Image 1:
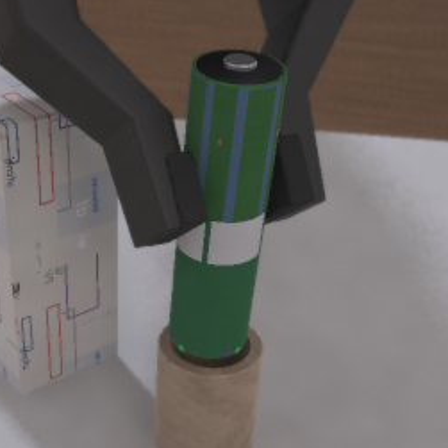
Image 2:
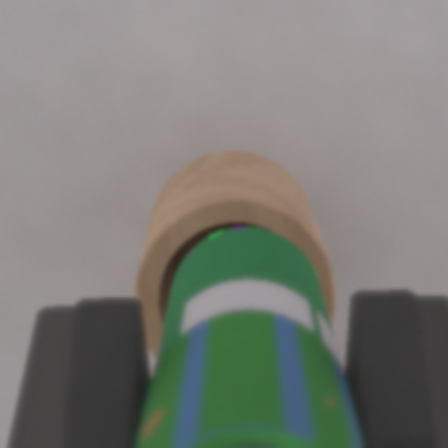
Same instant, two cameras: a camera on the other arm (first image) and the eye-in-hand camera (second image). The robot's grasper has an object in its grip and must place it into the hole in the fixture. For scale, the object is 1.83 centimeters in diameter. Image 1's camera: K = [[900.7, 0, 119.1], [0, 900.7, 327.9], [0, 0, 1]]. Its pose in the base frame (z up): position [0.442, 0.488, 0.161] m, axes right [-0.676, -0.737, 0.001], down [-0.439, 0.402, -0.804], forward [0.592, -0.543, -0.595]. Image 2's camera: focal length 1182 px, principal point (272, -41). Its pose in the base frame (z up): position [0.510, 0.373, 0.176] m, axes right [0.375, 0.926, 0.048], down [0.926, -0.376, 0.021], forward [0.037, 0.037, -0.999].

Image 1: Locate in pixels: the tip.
(207, 334)
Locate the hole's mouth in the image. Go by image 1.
(210, 342)
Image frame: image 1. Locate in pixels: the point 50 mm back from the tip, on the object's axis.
(230, 138)
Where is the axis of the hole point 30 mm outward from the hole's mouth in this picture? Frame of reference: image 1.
(218, 232)
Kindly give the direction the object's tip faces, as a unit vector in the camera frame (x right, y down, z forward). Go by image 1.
[-0.03, 0.78, 0.62]
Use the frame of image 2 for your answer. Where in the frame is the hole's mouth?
(235, 298)
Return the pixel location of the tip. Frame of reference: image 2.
(246, 302)
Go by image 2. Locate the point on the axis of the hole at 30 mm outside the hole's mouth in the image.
(240, 392)
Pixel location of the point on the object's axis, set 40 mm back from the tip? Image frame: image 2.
(248, 427)
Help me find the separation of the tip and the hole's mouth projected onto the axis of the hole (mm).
3 mm
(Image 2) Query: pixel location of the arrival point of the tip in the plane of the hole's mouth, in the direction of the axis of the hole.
(245, 294)
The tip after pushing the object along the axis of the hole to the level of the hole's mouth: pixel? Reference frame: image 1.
(206, 345)
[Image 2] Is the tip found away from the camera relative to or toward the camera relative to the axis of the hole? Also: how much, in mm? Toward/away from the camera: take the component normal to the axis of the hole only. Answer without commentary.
0 mm
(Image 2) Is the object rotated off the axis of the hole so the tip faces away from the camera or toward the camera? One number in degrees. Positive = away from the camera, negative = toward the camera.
2
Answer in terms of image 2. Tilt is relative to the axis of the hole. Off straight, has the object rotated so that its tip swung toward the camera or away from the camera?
Away from the camera
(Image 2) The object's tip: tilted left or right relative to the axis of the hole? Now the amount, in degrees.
Right, 1 degree
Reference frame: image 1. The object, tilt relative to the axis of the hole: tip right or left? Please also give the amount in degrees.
Left, 2 degrees
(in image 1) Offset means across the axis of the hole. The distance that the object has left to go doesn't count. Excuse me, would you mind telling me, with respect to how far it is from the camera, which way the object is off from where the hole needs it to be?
Too near the camera
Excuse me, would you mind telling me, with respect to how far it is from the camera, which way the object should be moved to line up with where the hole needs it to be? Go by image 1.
Farther from the camera
